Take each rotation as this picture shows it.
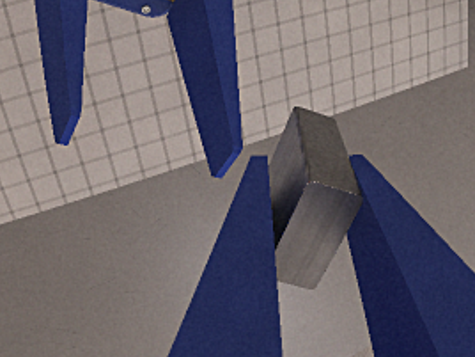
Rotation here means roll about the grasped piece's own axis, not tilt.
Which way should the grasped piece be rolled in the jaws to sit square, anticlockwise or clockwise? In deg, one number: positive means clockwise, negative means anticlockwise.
-20

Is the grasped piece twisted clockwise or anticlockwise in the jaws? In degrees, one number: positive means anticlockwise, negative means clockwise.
-20
